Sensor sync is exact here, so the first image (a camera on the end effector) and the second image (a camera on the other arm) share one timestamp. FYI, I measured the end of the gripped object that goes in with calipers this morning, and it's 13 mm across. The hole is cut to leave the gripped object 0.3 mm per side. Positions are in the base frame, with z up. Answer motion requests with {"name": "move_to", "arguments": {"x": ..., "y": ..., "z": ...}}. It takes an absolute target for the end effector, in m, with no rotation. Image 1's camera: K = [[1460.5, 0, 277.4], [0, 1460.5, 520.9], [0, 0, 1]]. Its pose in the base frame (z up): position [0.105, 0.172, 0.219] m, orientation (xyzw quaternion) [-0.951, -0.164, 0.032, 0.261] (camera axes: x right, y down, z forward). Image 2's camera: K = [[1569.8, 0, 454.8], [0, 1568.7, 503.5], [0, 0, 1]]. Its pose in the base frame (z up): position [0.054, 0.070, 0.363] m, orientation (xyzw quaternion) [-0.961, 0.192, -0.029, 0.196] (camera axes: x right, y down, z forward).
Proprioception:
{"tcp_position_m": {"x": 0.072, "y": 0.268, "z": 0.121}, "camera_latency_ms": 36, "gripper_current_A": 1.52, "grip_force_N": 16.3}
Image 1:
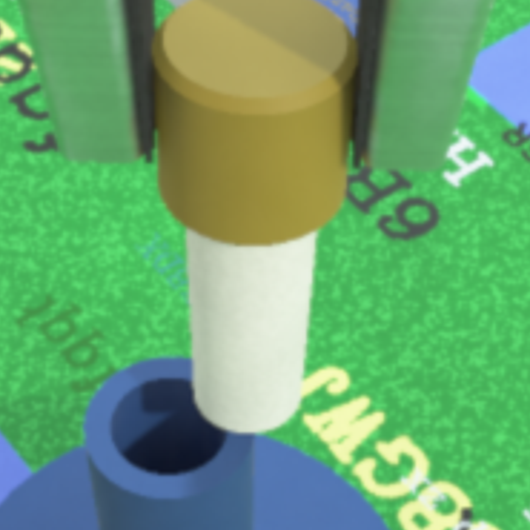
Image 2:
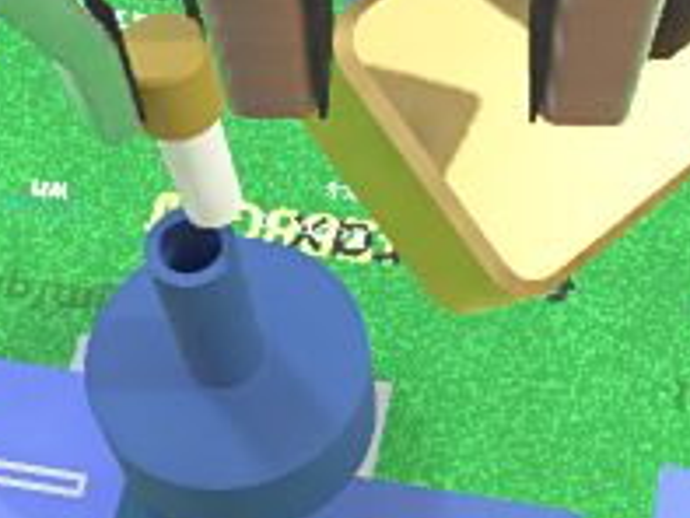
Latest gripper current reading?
1.52 A

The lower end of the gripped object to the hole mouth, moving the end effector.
{"name": "move_to", "arguments": {"x": 0.064, "y": 0.263, "z": 0.117}}

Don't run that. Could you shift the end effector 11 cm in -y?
{"name": "move_to", "arguments": {"x": 0.072, "y": 0.158, "z": 0.121}}
